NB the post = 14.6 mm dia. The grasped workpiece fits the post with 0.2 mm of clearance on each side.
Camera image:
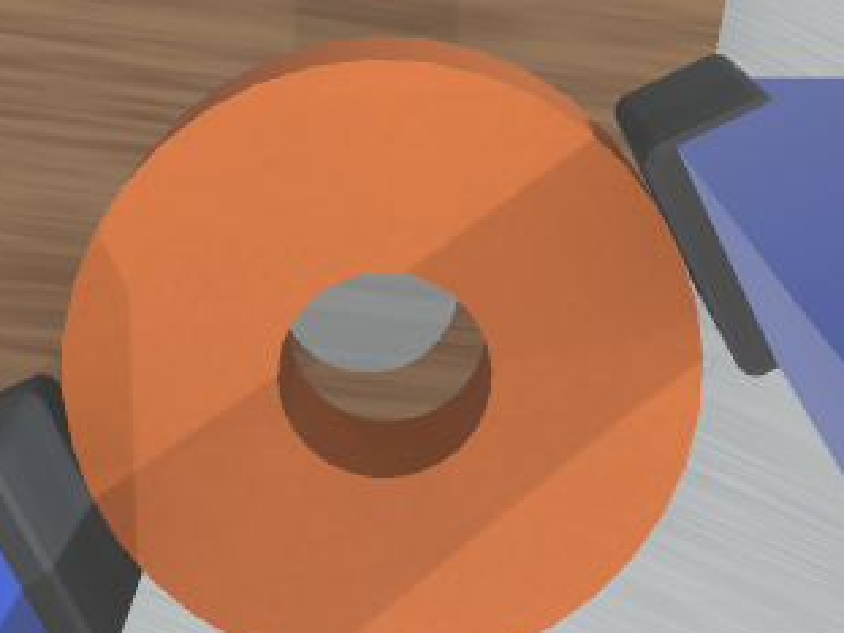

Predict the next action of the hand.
Shift the grasped workpiece 1.8 mm left and 0.6 mm closer to the camera. Then push it straight on.
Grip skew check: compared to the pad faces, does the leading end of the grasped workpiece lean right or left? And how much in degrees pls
0°
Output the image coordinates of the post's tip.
(368, 286)
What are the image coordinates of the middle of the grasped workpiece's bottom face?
(387, 327)
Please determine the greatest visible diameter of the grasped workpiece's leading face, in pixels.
587
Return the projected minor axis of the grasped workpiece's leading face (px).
561
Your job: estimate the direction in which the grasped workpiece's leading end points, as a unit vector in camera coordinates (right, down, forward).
[-0.04, -0.19, 0.98]
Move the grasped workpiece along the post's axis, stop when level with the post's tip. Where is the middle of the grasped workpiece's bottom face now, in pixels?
(389, 295)
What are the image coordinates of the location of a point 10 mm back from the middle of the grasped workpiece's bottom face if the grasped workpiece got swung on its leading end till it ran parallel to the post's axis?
(385, 368)
